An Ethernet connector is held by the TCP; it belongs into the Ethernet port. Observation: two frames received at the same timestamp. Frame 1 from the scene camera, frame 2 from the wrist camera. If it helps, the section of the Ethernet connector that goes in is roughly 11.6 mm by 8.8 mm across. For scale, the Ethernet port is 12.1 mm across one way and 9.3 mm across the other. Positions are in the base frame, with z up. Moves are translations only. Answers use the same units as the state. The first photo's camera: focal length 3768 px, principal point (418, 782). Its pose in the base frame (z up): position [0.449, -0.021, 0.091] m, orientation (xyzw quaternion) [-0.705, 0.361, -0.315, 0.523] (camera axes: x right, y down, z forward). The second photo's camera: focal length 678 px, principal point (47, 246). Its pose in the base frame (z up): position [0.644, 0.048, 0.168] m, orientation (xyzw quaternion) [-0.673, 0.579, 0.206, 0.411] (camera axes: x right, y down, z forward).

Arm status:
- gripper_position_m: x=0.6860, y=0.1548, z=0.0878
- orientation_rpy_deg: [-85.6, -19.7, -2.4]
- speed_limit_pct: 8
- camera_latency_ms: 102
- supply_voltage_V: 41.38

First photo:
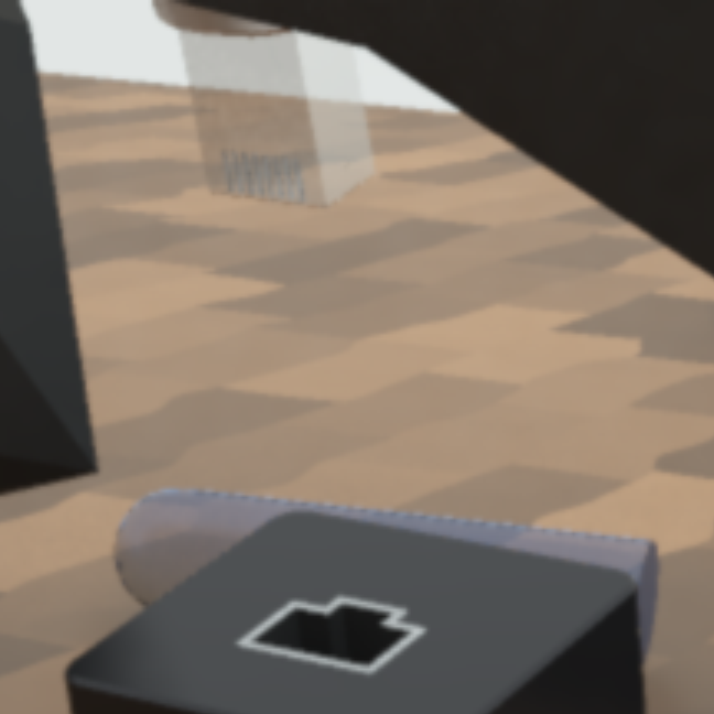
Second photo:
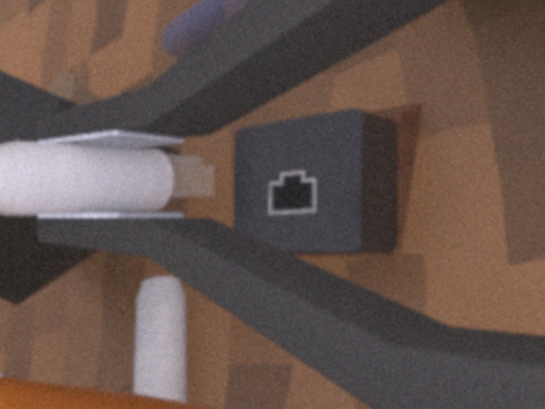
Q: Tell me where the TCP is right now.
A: x=0.6860, y=0.1548, z=0.0878
